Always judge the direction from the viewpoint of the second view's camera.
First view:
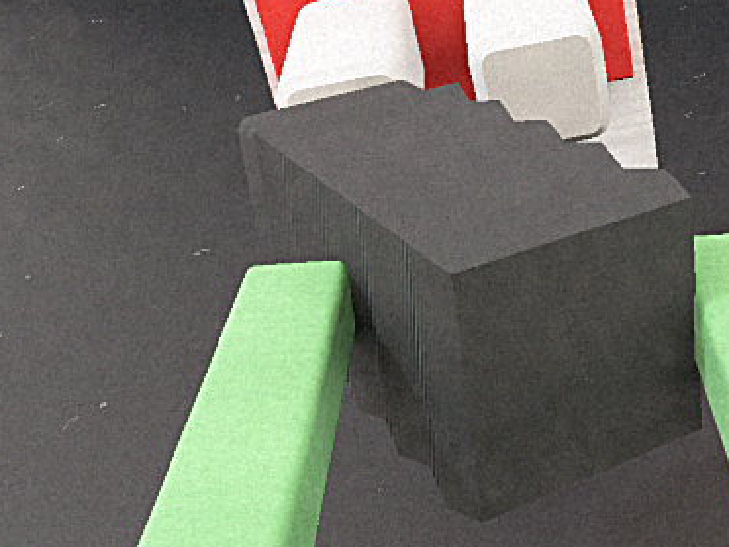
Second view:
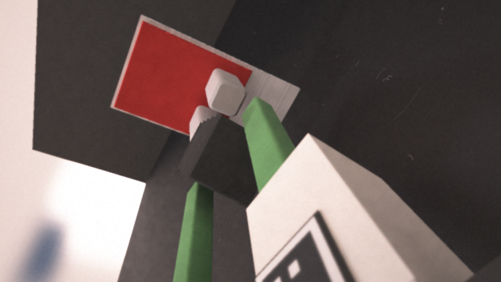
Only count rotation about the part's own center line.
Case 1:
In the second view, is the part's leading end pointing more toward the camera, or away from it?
away
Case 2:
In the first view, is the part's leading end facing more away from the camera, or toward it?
away
